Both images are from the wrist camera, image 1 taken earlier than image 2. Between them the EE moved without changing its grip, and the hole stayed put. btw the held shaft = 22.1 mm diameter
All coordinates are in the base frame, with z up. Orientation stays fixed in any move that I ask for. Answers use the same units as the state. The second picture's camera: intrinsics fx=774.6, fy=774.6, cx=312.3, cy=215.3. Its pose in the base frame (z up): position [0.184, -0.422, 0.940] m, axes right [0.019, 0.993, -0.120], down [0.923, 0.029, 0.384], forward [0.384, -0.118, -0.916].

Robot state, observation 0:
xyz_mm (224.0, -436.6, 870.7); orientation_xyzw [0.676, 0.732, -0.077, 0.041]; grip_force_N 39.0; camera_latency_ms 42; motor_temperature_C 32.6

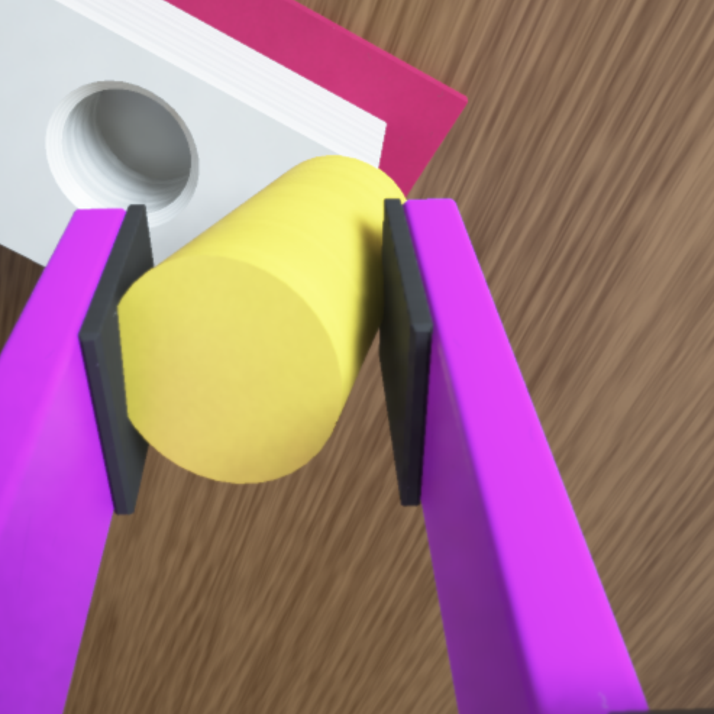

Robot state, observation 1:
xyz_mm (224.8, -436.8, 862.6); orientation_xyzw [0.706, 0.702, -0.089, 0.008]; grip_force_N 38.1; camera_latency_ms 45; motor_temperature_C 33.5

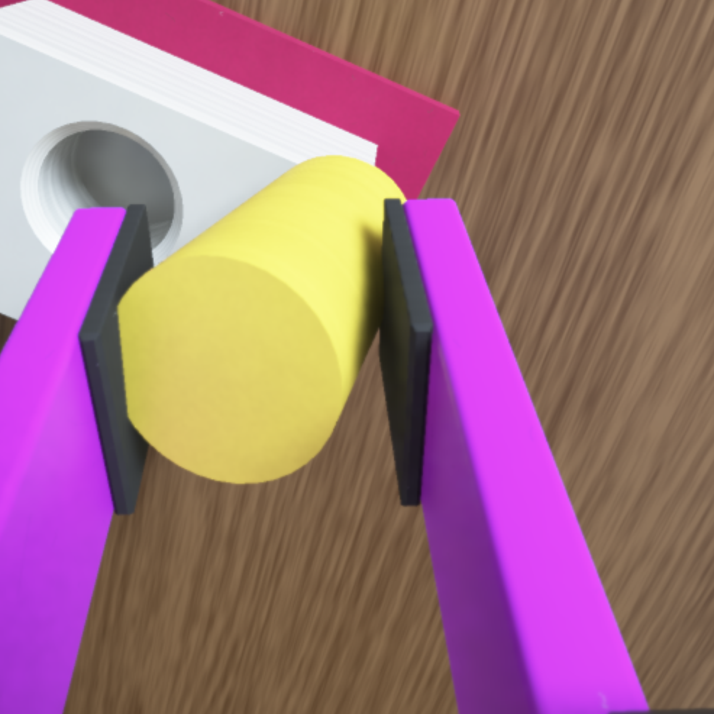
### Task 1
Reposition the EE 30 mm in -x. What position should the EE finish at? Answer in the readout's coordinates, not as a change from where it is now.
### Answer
(194.8, -436.8, 862.6)
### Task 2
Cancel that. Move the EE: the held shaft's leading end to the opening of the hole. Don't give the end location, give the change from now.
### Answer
(-0.6, -37.4, -7.0)
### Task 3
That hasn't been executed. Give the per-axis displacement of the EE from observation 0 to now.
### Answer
(0.8, -0.2, -8.1)
